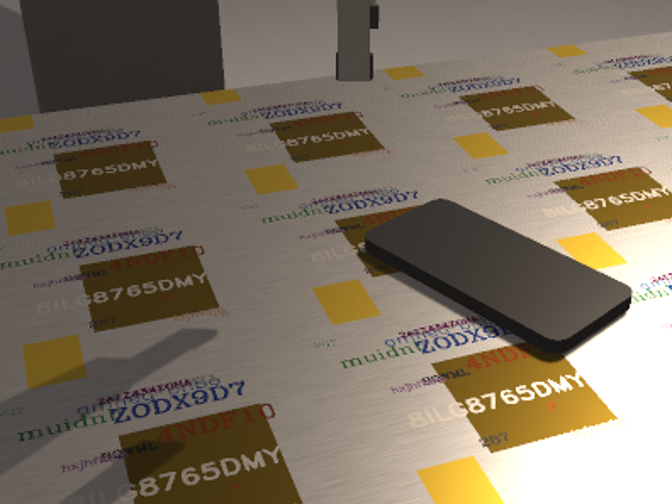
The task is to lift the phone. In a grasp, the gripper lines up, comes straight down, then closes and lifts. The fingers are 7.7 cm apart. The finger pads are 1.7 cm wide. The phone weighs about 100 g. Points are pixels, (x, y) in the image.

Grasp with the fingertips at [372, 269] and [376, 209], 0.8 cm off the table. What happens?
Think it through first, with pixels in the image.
Way in: clear.
The fingers overlap it by 0.2 cm from their tips.
They meet a corner or a slope.
That's too steep for friction to hold.
Answer: It slips out as the fingers close.
